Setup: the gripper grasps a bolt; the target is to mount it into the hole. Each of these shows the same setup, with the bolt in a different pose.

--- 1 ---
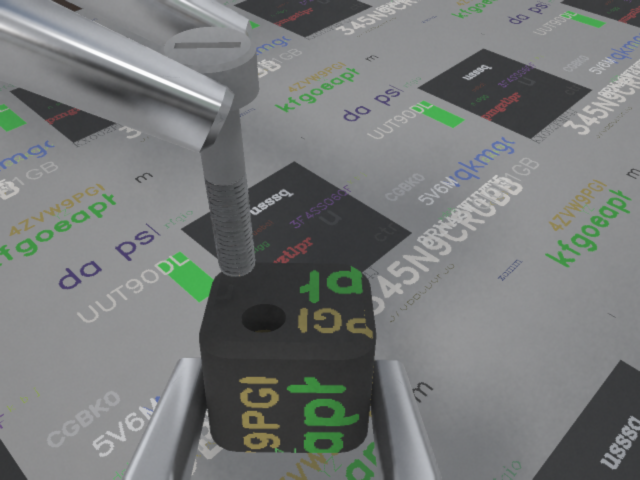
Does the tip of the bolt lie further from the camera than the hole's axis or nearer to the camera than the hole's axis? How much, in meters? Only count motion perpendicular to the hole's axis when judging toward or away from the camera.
further, 0.0059 m
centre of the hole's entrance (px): (263, 317)
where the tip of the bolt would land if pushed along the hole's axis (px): (239, 296)
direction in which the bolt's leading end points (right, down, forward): [0.00, 0.72, 0.69]

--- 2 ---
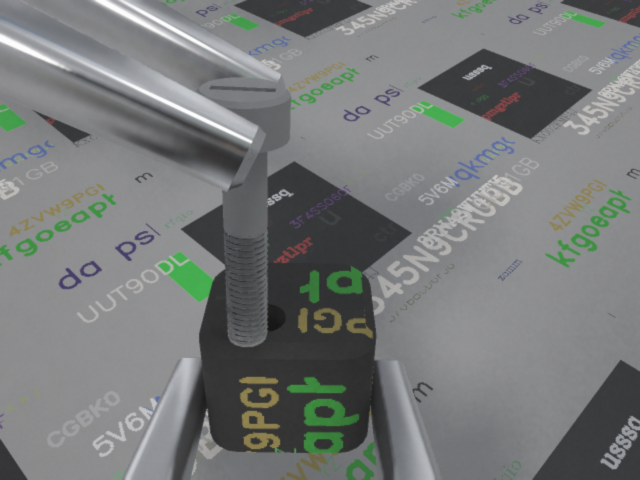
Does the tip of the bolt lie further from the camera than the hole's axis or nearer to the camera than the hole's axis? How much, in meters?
nearer, 0.0058 m
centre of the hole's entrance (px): (263, 317)
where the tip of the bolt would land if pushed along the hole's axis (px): (248, 343)
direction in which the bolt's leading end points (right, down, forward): [-0.05, 0.86, 0.50]

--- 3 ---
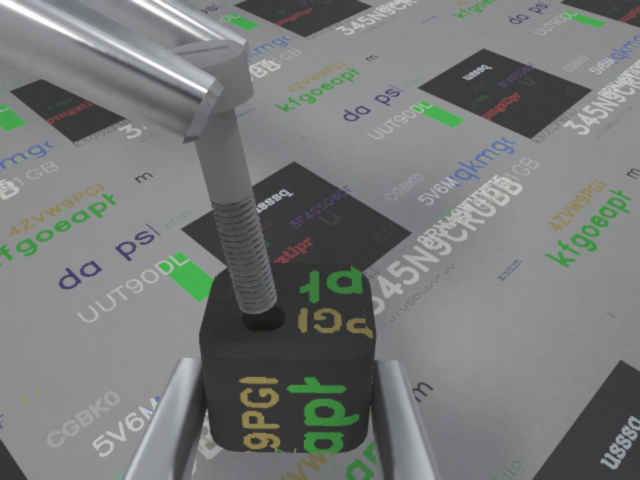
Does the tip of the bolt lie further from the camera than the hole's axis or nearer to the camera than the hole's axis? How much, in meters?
nearer, 0.0035 m
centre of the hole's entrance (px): (263, 317)
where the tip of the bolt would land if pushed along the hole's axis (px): (259, 332)
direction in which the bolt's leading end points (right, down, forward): [0.14, 0.84, 0.52]

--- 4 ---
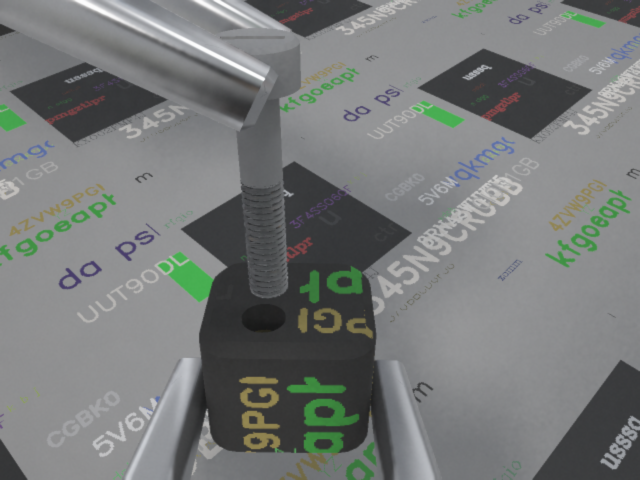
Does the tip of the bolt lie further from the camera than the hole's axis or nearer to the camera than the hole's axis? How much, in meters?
nearer, 0.0007 m
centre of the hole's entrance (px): (263, 317)
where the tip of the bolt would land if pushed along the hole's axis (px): (270, 320)
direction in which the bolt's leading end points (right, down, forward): [0.01, 0.85, 0.53]

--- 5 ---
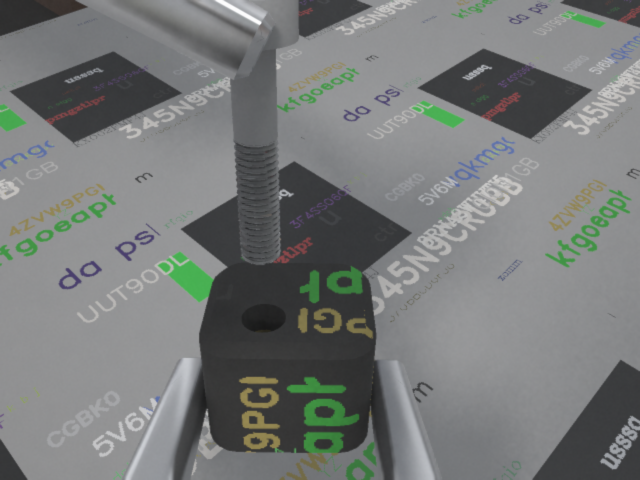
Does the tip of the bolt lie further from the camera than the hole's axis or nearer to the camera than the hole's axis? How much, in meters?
0.0000 m
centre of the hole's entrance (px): (263, 317)
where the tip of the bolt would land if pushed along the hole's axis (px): (263, 317)
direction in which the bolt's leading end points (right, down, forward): [-0.02, 0.85, 0.53]

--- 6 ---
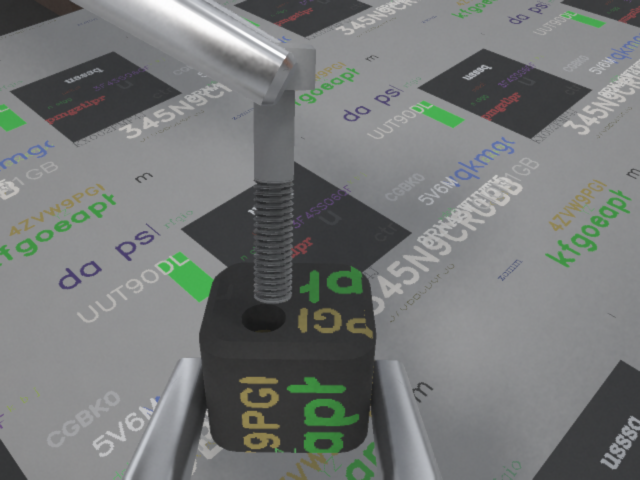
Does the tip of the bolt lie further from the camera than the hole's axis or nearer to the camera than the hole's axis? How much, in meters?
nearer, 0.0008 m
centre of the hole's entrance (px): (263, 317)
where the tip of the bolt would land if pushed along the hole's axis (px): (273, 320)
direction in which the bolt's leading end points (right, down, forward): [-0.03, 0.96, 0.28]

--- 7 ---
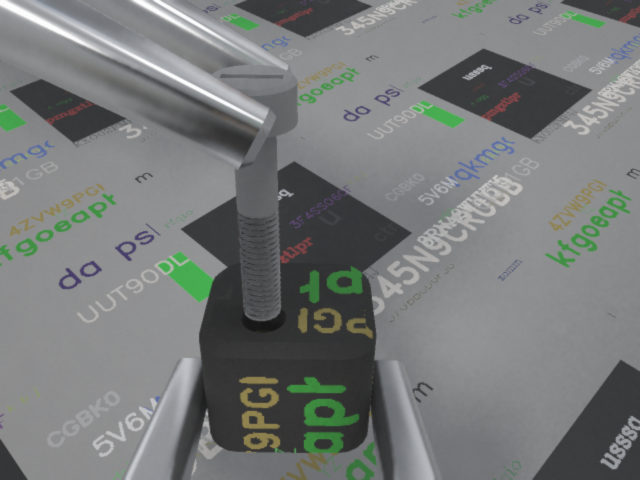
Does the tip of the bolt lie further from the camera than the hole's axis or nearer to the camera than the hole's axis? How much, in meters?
nearer, 0.0002 m
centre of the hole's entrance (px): (263, 317)
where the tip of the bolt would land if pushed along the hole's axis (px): (262, 318)
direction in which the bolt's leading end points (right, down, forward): [-0.02, 0.85, 0.53]

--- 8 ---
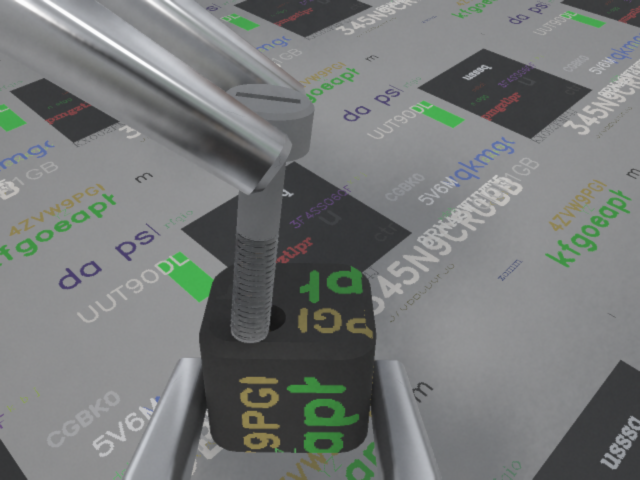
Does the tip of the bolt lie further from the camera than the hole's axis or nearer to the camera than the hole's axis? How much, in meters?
nearer, 0.0034 m
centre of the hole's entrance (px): (263, 317)
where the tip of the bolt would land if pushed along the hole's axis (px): (249, 333)
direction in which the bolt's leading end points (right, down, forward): [-0.12, 0.84, 0.53]
